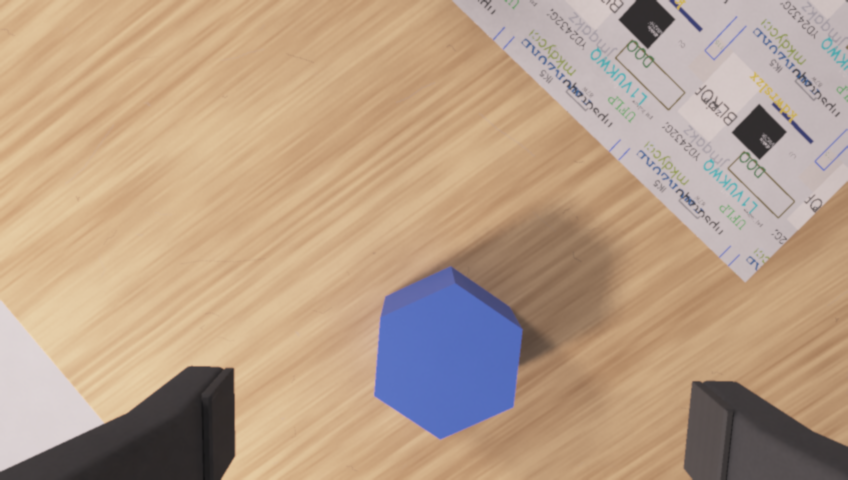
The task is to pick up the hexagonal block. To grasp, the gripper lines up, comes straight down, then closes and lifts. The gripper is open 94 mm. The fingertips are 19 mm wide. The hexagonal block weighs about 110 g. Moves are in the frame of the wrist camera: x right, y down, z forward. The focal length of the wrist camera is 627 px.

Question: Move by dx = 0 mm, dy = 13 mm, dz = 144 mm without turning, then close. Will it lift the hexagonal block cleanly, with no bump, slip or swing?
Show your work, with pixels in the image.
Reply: Open fingertips: (335, 351) and (550, 357)
Their height above the table: 35 mm
Way in: clear.
The fingers overlap it by 4 mm from their tips.
Width at the pads: 61 mm
Once gripped, the pads press on it head-on.
Weight: about 110 g
Center of mass: (445, 348), 2 mm horizontally from the middle of where it's gripped
The pads can hold that.
Answer: Yes

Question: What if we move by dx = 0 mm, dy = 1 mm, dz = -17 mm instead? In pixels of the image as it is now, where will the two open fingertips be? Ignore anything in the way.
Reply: (207, 441) and (725, 455)

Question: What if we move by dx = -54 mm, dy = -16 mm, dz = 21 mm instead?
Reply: (35, 320) and (426, 331)

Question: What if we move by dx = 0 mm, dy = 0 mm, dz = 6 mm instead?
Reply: (243, 404) and (674, 416)

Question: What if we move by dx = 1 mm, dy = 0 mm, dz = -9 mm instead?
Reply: (228, 424) and (712, 437)

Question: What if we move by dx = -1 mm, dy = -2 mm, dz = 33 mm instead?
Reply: (270, 367) and (629, 378)

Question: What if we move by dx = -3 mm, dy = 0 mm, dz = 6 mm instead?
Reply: (230, 404) and (663, 417)
